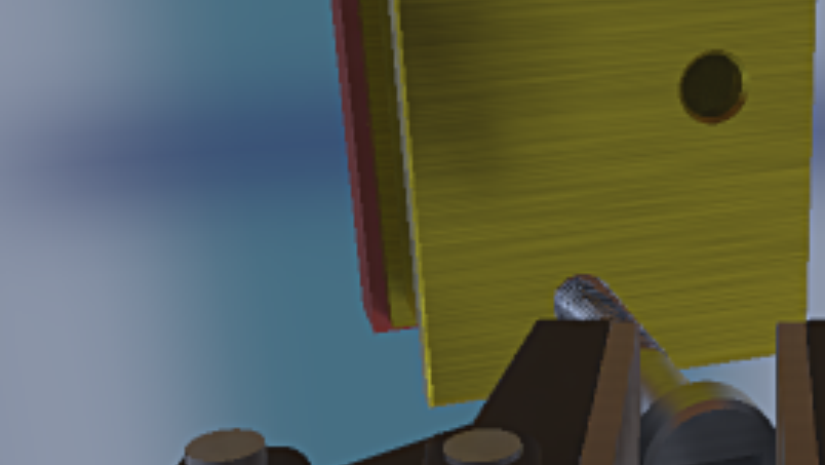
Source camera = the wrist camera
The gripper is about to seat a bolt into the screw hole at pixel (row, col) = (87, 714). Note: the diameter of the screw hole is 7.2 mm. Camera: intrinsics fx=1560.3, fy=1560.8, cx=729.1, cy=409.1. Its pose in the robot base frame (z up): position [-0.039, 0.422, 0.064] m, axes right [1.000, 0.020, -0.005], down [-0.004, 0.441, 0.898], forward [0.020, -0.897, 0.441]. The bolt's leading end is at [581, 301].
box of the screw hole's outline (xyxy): [684, 54, 744, 119]
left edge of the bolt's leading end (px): [552, 304]
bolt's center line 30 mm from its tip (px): [676, 420]
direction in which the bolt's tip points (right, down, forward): [-0.34, -0.39, 0.86]
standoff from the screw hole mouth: 22.2 mm
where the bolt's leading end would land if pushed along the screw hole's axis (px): [526, 229]
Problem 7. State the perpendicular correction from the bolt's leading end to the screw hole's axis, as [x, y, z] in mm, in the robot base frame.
[20.8, -7.4, -14.0]
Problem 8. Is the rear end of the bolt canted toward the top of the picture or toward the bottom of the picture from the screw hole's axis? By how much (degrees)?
up, 2 degrees
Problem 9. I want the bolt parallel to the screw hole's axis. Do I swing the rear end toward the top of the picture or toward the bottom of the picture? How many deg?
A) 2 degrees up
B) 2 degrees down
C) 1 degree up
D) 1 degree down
B
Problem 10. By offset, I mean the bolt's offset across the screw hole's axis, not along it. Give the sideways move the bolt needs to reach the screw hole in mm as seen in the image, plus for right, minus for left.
+22.2 mm
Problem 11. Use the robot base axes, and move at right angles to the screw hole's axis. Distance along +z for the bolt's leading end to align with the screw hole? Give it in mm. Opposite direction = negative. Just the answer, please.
-14.0
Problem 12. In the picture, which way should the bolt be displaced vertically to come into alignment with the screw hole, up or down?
Up
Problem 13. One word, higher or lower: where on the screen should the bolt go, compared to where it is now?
higher
